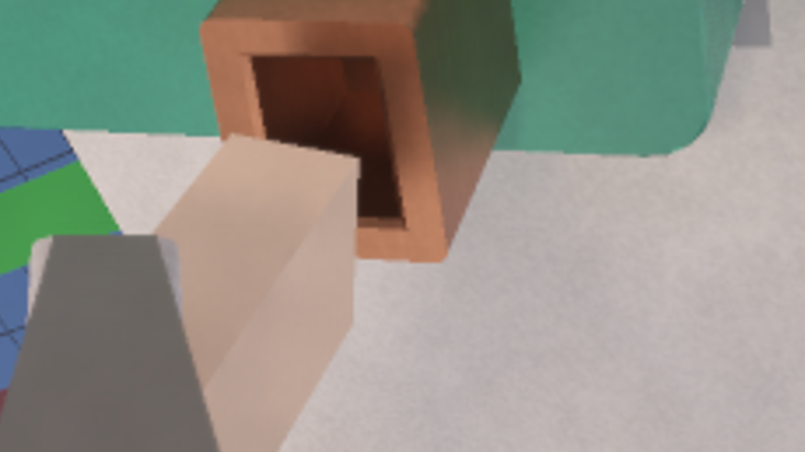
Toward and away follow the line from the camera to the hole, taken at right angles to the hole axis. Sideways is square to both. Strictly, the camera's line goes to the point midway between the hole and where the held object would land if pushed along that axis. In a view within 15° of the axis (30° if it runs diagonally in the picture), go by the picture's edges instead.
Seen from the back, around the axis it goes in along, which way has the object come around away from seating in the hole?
Clockwise

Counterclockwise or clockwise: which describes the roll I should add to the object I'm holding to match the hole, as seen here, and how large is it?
Counterclockwise, 8.8°.

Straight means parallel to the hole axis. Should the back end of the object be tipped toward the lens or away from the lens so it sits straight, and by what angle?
Away from the lens, 5.2°

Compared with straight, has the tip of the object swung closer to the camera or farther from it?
farther

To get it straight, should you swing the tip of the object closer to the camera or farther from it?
closer

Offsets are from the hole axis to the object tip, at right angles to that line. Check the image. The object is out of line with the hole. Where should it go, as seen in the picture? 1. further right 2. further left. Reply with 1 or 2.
2

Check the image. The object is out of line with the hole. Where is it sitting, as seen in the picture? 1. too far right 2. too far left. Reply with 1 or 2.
1

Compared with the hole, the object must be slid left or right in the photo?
Left

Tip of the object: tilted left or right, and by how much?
Right by 3.4°

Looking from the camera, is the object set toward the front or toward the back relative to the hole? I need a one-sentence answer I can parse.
It is set toward the back.
